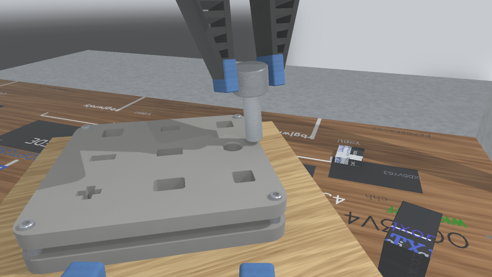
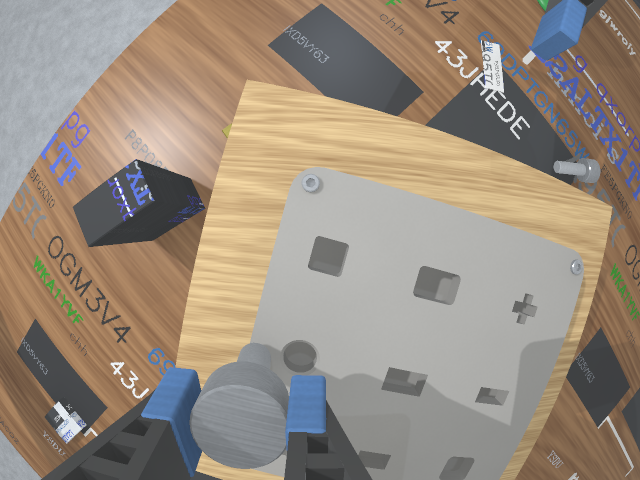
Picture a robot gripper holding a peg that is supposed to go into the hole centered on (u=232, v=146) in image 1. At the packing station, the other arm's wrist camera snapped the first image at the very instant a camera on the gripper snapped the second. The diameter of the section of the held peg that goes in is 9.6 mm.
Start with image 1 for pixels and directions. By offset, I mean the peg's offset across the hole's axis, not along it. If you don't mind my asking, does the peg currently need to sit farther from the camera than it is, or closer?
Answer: closer

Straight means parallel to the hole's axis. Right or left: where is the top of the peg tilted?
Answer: left

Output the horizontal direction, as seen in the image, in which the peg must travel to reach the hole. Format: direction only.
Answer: left

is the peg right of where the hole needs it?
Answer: yes

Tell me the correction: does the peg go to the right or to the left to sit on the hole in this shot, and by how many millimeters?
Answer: To the left, 12.4 millimeters

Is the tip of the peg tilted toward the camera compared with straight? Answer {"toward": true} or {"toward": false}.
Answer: {"toward": false}

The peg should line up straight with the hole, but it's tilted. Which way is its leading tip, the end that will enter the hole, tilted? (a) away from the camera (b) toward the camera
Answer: a
